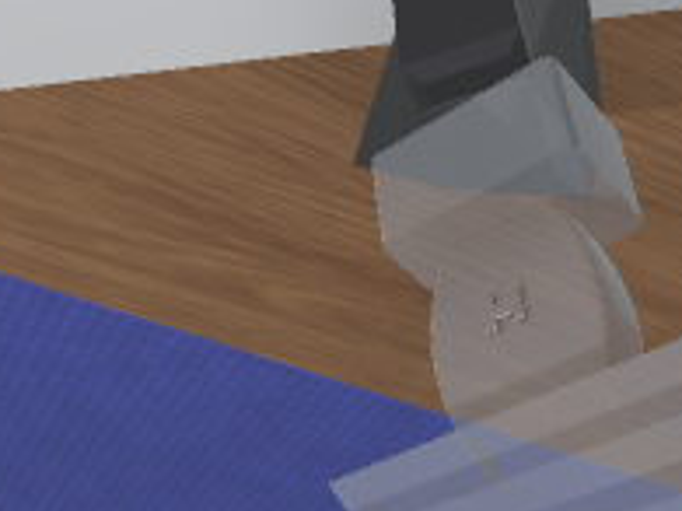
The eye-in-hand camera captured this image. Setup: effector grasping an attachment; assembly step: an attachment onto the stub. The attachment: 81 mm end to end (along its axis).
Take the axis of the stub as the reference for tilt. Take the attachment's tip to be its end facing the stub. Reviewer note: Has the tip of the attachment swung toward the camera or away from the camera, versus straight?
The tip has swung 5° toward the camera.
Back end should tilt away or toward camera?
toward
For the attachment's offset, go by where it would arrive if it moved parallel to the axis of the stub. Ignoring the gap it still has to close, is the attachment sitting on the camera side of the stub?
No
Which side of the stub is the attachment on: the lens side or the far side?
the far side
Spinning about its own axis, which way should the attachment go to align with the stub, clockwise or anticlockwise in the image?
It should go clockwise.
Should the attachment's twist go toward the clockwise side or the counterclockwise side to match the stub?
clockwise
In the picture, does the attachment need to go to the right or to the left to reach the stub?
It needs to go to the left.
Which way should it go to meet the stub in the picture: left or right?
Left
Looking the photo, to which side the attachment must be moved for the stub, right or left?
Left
